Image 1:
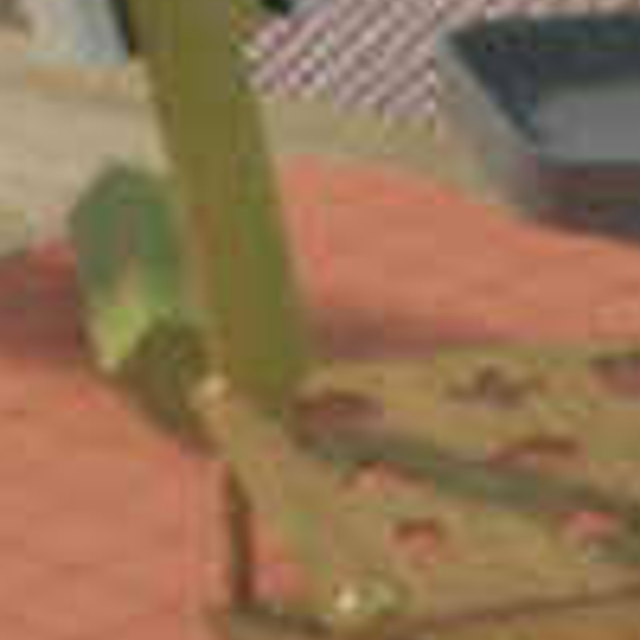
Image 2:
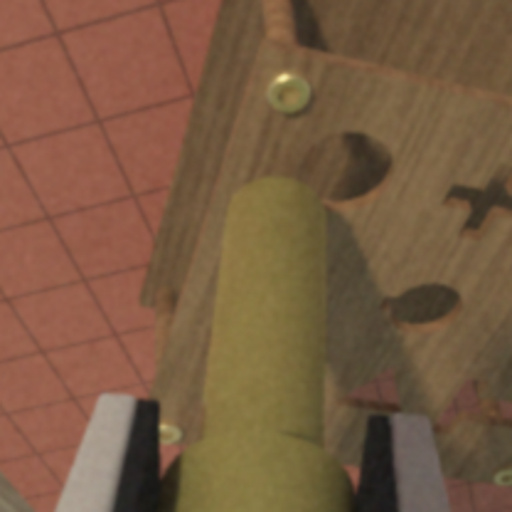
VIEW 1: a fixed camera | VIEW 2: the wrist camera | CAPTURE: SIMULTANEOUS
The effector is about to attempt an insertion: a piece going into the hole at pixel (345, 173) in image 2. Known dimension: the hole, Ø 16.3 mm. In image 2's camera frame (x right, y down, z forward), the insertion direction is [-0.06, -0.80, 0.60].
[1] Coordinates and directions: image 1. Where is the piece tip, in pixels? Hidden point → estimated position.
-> (277, 417)
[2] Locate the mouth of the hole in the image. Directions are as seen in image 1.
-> (337, 410)
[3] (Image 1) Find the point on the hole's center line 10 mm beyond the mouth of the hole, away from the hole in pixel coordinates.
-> (334, 354)
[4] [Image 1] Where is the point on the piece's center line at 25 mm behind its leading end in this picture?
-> (244, 275)
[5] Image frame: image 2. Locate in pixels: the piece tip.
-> (278, 186)
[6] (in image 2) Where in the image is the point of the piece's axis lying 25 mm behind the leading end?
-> (272, 281)
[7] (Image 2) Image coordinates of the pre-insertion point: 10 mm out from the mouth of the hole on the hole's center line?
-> (352, 214)
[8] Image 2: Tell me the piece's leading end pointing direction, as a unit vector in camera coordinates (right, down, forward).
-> [0.05, -0.72, 0.69]
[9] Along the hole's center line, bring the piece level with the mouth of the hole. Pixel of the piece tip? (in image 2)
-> (277, 180)
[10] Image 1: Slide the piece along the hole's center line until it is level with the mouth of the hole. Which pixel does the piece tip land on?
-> (278, 427)
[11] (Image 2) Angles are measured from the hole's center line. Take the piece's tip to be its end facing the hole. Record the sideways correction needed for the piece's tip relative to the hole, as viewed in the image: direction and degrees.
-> Left, 5°
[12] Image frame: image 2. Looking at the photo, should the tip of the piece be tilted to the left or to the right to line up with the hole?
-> To the left.
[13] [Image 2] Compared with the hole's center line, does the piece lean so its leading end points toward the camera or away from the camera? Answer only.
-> away
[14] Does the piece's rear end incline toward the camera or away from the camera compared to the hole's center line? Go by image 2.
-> toward
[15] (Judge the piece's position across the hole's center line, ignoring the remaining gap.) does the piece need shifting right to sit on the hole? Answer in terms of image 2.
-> yes
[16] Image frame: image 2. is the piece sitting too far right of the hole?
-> no
